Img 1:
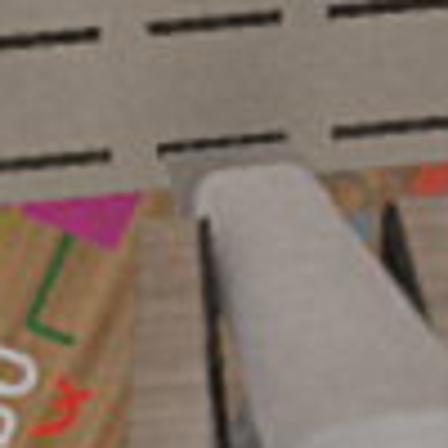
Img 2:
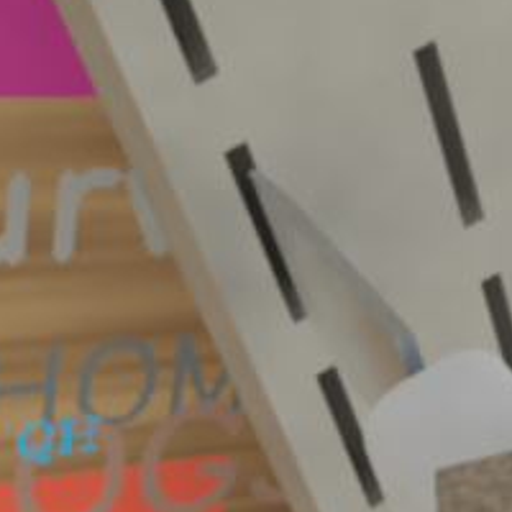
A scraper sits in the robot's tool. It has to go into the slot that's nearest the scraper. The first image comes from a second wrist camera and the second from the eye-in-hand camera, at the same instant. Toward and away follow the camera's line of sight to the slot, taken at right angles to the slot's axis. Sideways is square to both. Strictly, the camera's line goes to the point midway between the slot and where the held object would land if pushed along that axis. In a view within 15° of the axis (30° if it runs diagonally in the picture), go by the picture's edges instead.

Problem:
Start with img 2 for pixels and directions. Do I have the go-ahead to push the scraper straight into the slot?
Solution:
Yes. It's lined up and straight, so push it straight in.
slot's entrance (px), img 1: (222, 144)
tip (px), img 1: (224, 149)
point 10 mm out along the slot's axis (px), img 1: (230, 160)
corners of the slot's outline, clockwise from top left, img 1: (156, 143), (287, 131), (288, 145), (157, 157)
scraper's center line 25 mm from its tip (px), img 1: (247, 195)
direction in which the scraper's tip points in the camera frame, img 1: [-0.05, -0.25, 0.97]
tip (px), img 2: (285, 251)
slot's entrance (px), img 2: (271, 237)
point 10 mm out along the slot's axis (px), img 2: (313, 286)
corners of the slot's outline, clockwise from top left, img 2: (223, 153), (246, 140), (314, 313), (294, 324)
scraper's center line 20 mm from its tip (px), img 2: (376, 359)
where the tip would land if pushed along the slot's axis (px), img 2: (271, 235)
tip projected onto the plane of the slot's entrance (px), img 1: (221, 144)
